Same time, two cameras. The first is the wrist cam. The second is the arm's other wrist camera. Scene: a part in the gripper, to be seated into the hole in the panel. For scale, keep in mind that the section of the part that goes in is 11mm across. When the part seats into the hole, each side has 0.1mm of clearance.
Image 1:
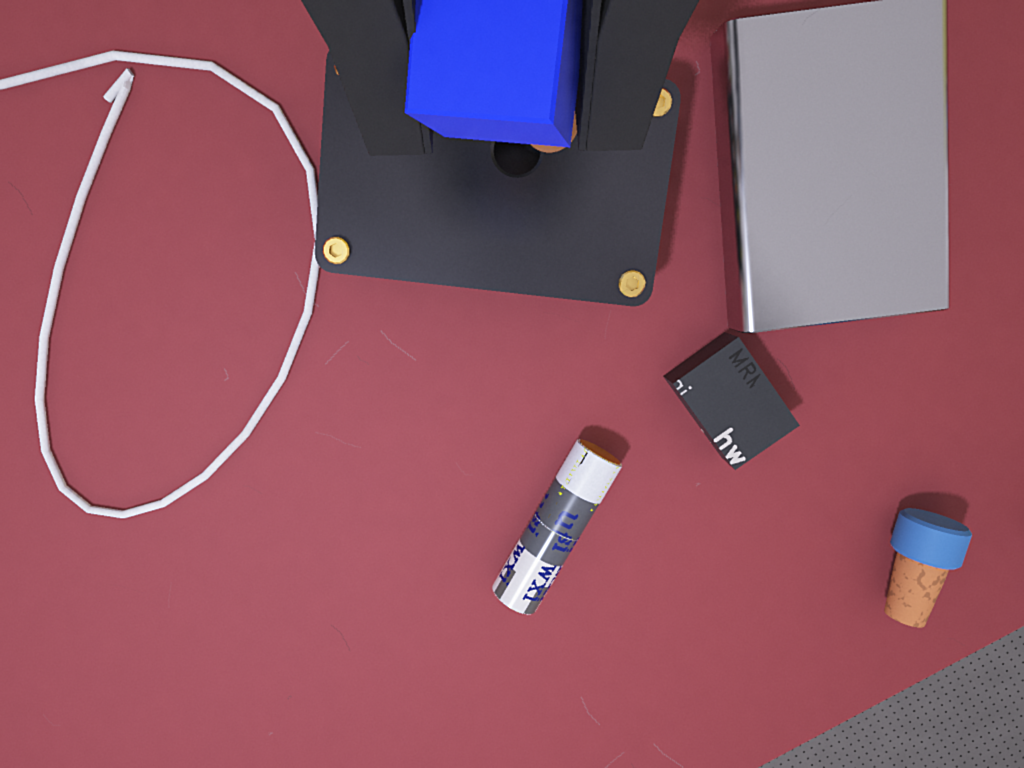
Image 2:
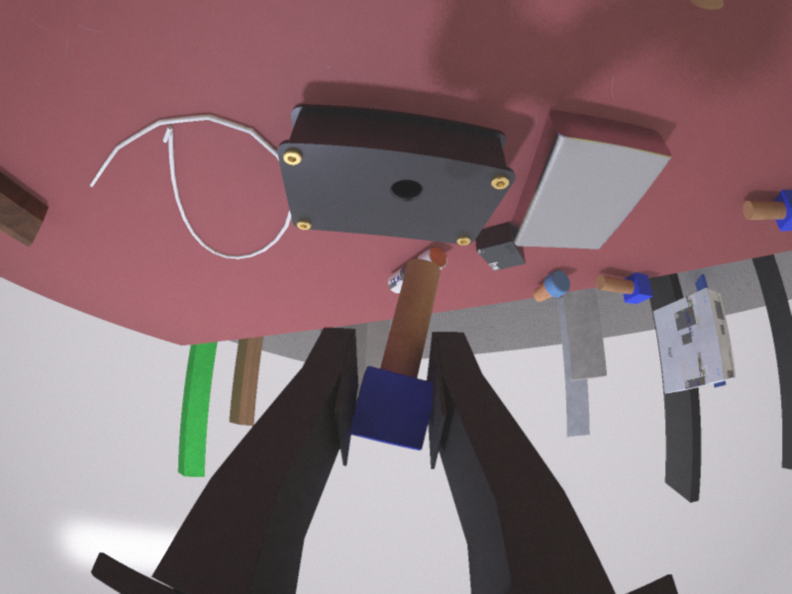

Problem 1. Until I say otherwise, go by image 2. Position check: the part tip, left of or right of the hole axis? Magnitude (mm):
right, 6 mm
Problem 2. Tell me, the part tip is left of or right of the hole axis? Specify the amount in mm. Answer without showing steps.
right, 6 mm
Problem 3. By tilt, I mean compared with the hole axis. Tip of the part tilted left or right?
Right
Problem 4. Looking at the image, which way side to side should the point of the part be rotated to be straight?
Left
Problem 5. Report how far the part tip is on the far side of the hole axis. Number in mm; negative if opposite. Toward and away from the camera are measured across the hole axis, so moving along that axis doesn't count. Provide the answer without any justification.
0
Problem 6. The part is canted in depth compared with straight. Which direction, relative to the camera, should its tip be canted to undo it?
Toward the camera
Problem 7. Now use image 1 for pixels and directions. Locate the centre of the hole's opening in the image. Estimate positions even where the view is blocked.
[517, 149]
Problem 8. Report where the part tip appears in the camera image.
[550, 122]
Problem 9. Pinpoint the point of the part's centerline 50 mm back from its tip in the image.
[492, 45]
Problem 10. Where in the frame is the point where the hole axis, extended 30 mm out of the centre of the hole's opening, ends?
[519, 127]
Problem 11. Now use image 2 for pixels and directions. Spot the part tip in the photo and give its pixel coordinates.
[423, 267]
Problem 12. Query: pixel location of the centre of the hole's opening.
[406, 190]
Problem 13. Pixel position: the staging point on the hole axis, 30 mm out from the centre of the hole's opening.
[405, 262]
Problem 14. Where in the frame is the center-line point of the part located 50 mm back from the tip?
[385, 425]
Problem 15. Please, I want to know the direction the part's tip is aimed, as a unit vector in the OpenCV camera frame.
[0.24, -0.90, 0.37]
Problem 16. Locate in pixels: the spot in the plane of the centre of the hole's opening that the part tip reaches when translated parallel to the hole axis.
[423, 190]
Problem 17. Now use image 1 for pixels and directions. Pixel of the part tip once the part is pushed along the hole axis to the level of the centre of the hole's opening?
[542, 147]
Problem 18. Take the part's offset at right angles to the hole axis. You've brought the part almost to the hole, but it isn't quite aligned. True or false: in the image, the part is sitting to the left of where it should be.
False
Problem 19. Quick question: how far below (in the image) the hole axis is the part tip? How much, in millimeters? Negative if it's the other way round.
-1
